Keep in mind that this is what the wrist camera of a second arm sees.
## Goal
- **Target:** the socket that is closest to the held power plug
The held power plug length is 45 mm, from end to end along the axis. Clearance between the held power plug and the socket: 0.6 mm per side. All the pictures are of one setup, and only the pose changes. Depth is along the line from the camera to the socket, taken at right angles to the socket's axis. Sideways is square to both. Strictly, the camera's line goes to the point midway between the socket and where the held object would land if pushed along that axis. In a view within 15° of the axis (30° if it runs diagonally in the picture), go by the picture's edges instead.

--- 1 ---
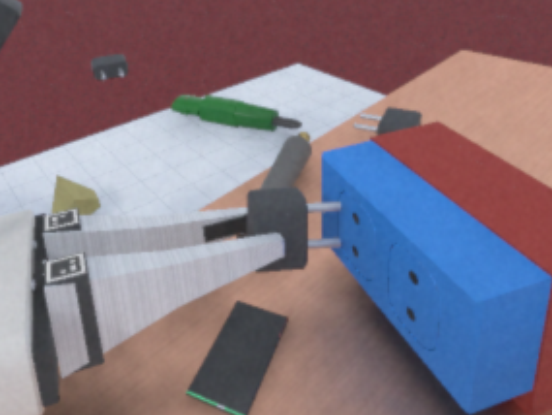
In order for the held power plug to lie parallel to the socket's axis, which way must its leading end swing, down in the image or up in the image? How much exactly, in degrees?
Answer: 10 degrees up
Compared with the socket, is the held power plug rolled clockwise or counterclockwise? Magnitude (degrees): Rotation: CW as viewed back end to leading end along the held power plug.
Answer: 9 degrees counterclockwise
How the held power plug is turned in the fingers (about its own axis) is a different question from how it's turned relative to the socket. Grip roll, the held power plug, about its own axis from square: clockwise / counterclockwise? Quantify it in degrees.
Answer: 0 degrees
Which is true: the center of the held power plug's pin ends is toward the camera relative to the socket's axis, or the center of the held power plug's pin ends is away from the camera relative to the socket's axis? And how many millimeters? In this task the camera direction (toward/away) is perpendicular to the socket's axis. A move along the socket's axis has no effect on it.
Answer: 4.3 mm away
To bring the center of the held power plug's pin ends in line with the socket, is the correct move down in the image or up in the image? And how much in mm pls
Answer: 6.7 mm down
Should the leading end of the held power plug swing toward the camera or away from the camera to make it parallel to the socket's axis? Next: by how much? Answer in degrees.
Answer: 5 degrees away
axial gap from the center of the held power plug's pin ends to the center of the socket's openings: 3.6 mm

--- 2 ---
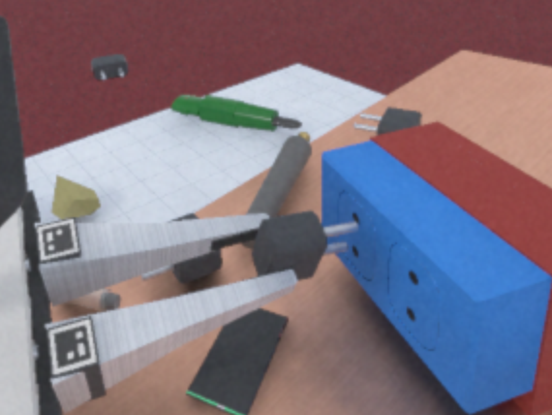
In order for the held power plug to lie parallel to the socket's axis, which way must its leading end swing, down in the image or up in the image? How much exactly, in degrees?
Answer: 4 degrees up
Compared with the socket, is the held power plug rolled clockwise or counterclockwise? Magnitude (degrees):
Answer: 25 degrees clockwise
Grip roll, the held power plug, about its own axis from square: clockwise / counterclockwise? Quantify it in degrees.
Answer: 0 degrees
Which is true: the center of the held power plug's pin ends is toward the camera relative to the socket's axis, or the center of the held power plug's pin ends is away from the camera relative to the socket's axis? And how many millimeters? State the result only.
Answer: 5.0 mm toward
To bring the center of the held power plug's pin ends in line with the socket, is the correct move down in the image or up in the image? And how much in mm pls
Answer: 0.0 mm
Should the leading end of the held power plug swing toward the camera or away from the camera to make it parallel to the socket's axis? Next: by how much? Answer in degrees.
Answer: 1 degree away
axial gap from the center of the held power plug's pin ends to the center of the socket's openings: 4.6 mm

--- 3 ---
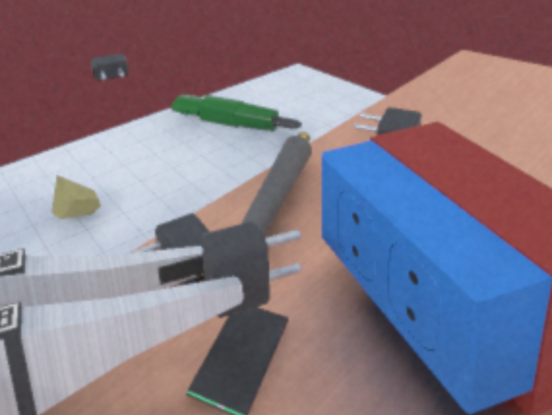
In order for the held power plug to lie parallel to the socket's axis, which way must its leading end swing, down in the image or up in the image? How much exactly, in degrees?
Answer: 0 degrees
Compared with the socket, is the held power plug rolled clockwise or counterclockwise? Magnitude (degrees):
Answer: 0 degrees
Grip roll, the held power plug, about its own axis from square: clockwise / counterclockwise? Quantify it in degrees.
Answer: 11 degrees clockwise
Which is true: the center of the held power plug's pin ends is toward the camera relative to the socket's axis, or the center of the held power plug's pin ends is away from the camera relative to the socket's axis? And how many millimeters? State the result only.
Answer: 0.1 mm toward
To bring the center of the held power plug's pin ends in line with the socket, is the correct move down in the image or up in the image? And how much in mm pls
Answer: 0.0 mm
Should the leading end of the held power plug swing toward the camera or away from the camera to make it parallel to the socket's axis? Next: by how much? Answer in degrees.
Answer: 0 degrees
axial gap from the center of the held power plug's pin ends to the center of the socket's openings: 29.7 mm

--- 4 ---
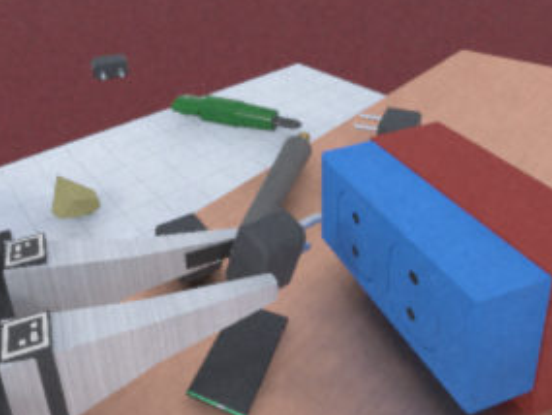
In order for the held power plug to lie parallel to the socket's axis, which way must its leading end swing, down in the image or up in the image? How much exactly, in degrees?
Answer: 9 degrees down
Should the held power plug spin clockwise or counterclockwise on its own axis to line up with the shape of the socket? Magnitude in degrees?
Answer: 15 degrees counterclockwise
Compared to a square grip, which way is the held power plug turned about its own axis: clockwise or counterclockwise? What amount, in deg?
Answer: 14 degrees clockwise
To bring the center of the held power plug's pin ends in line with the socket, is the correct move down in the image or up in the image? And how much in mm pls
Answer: 6.7 mm down
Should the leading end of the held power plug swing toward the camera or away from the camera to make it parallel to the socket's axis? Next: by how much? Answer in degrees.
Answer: 18 degrees toward
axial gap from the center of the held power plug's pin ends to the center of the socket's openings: 20.4 mm

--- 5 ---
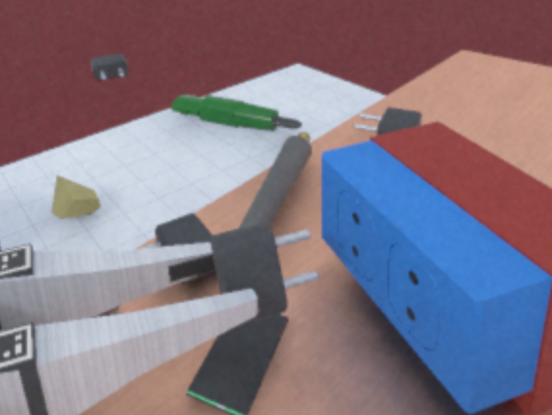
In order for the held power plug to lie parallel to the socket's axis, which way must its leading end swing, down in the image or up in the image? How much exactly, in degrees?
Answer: 0 degrees
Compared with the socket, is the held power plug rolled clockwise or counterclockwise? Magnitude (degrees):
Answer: 23 degrees counterclockwise
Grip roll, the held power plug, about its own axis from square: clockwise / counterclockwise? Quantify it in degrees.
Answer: 23 degrees counterclockwise
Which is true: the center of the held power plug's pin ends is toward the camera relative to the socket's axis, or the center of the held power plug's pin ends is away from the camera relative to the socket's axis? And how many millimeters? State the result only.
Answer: 3.8 mm toward
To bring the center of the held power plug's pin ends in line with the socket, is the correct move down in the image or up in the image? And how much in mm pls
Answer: 3.0 mm up
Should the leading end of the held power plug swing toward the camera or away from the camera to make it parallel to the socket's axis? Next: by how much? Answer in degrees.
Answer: 1 degree away
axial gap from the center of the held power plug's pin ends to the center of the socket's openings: 25.4 mm

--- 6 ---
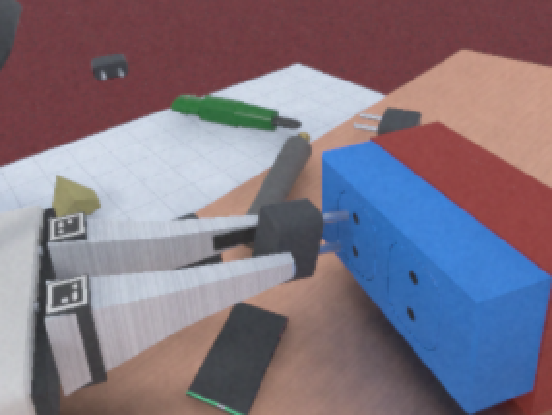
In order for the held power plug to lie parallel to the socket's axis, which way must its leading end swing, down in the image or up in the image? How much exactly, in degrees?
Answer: 4 degrees up
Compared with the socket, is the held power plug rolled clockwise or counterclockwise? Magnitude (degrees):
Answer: 4 degrees clockwise
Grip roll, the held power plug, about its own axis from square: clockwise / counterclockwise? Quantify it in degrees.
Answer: 3 degrees clockwise
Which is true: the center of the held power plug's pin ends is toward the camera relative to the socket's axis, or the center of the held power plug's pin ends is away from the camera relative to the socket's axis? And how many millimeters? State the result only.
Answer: 6.3 mm away
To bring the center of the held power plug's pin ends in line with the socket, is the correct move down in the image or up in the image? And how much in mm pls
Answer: 3.5 mm down
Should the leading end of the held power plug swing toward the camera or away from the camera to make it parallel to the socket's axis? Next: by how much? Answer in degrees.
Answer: 9 degrees toward
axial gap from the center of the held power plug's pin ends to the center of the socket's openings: 2.2 mm

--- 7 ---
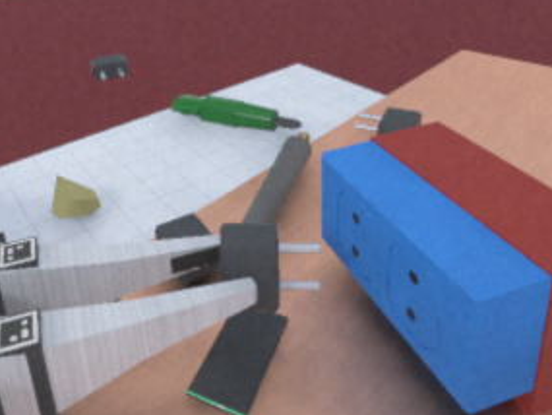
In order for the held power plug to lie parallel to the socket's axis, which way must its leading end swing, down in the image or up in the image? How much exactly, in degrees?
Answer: 15 degrees up
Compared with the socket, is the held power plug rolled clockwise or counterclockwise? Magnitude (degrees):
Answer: 6 degrees counterclockwise
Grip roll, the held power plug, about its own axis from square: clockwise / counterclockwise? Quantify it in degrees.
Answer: 6 degrees counterclockwise
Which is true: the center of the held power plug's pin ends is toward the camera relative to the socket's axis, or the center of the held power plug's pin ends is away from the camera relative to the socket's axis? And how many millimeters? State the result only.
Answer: 7.9 mm toward
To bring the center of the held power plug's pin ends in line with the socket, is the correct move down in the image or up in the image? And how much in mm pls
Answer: 9.1 mm up
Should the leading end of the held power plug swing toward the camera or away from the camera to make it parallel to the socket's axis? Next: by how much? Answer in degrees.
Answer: 14 degrees away
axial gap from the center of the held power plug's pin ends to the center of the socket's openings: 25.4 mm

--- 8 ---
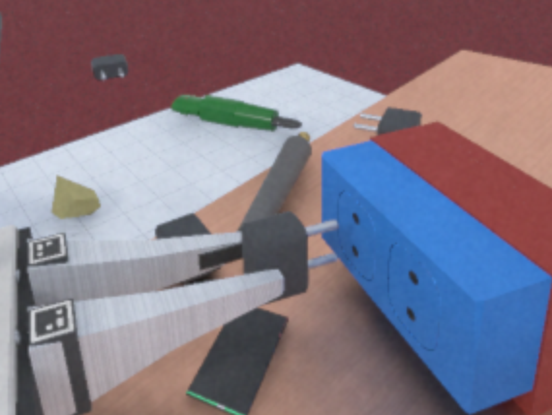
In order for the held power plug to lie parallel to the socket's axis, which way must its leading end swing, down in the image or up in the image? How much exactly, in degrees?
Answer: 0 degrees
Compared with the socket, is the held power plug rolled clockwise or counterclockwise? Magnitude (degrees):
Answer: 0 degrees
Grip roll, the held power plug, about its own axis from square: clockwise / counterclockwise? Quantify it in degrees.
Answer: 0 degrees
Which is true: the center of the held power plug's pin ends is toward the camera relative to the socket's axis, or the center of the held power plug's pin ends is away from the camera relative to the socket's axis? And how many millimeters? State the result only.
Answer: 0.0 mm
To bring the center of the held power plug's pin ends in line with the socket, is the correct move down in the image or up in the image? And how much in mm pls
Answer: 0.0 mm
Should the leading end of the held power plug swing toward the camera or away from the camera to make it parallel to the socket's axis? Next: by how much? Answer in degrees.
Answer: 0 degrees
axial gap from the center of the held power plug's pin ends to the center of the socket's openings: 10.4 mm
